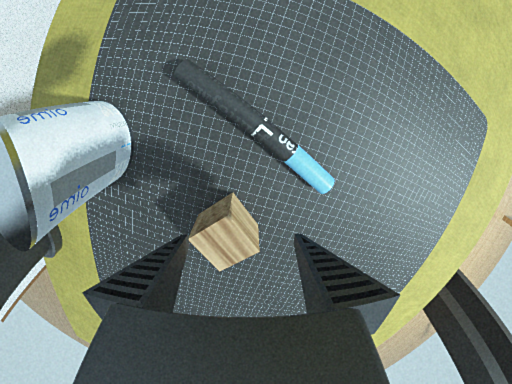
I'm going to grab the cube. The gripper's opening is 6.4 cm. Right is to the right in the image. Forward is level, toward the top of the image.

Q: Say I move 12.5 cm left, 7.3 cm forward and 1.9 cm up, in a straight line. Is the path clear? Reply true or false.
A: false

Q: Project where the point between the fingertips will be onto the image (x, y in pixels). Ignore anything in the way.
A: (34, 142)

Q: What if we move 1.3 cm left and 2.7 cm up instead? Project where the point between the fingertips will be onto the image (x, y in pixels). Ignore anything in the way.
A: (212, 271)

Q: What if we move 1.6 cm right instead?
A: (268, 239)

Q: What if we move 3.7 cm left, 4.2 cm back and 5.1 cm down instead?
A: (205, 243)
